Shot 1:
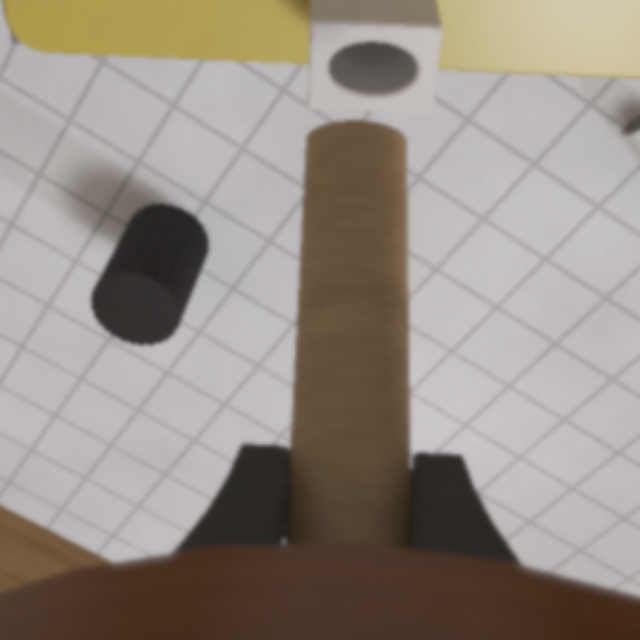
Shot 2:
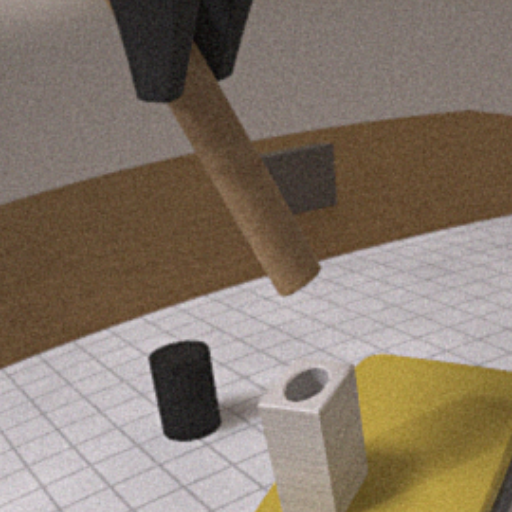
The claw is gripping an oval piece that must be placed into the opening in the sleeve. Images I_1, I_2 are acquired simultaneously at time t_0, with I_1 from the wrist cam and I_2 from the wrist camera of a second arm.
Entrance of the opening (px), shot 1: (372, 69)
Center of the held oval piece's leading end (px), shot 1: (356, 137)
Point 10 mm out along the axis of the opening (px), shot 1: (375, 99)
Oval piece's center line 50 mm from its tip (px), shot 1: (349, 499)
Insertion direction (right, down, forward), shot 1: [0.01, -0.60, 0.80]
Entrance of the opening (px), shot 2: (306, 382)
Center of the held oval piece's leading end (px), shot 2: (301, 282)
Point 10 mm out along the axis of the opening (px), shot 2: (299, 344)
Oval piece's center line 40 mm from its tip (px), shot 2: (205, 114)
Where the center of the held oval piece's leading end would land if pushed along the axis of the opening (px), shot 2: (316, 375)
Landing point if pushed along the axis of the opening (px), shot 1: (353, 62)

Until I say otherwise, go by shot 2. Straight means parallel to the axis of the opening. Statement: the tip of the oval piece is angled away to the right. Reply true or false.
true

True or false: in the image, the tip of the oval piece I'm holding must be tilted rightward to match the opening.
False

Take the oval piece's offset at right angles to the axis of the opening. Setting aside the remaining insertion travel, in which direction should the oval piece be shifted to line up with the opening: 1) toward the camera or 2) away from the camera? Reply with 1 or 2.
1

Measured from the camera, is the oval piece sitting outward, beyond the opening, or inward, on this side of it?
Outward

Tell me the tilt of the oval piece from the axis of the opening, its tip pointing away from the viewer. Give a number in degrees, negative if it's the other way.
-12

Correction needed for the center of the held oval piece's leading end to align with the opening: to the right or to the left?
Left
